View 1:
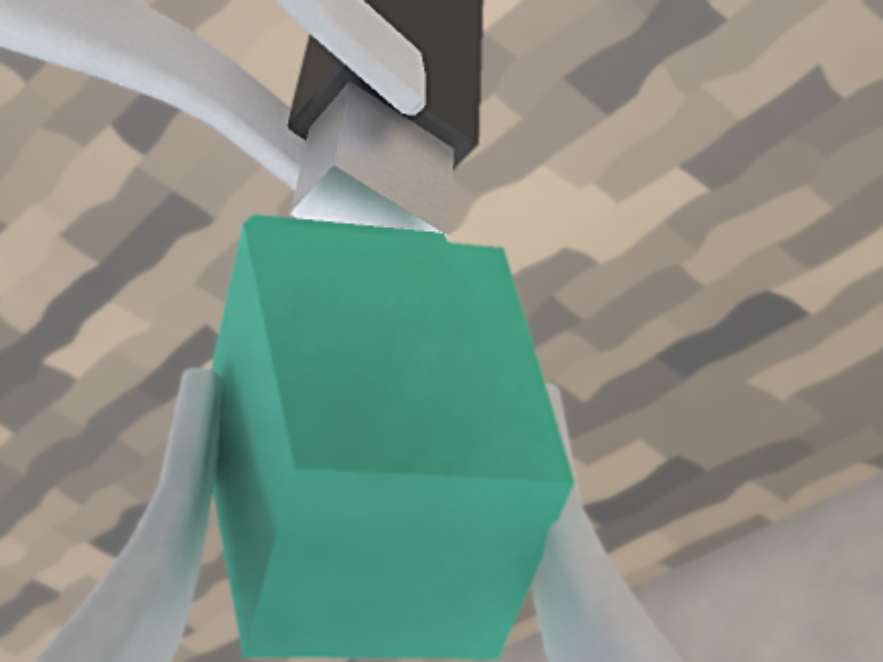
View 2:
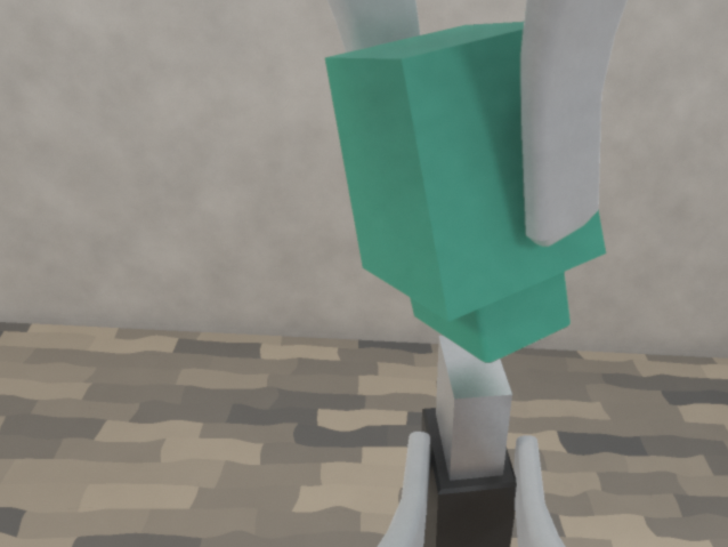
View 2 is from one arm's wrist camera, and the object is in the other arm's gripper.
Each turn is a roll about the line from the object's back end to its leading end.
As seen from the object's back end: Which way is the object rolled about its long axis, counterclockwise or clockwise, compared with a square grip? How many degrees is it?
11° clockwise
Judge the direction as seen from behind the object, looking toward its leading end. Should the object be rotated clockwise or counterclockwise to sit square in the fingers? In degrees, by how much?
11° counterclockwise
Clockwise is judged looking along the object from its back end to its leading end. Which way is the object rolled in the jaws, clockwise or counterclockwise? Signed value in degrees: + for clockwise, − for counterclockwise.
11
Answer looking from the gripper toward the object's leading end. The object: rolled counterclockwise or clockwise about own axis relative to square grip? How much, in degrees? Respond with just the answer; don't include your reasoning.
11° clockwise
